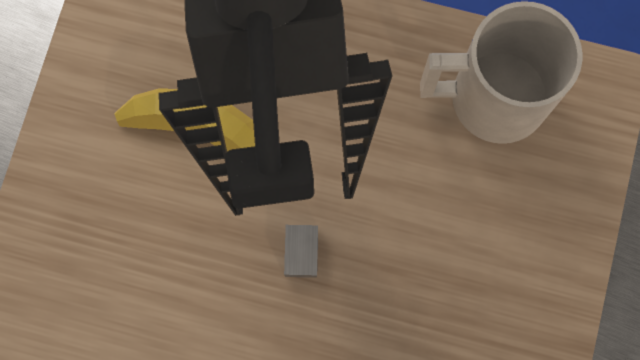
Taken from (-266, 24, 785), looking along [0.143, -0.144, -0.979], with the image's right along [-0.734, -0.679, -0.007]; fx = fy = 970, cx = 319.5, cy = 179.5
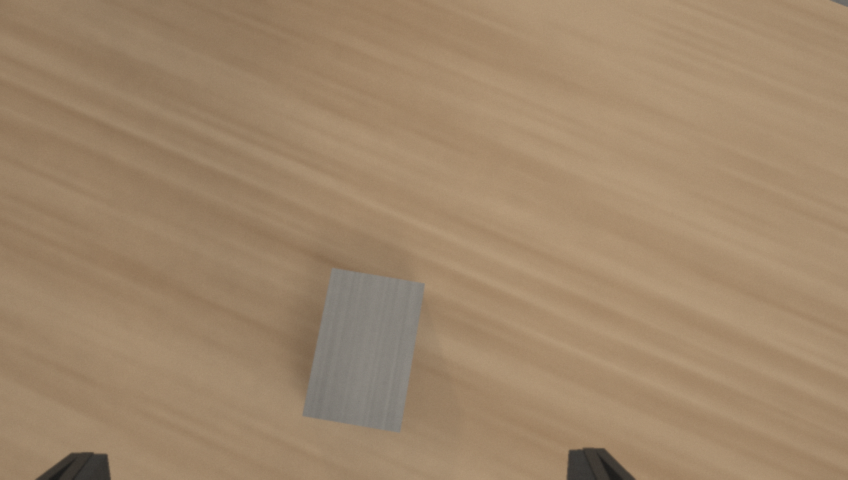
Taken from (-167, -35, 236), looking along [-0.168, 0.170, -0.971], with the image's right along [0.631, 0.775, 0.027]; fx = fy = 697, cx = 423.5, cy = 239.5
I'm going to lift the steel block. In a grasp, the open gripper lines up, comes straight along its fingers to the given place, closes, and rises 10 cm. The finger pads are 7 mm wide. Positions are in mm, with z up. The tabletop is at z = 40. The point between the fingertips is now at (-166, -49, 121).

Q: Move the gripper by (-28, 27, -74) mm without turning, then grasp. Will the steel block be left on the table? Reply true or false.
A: false
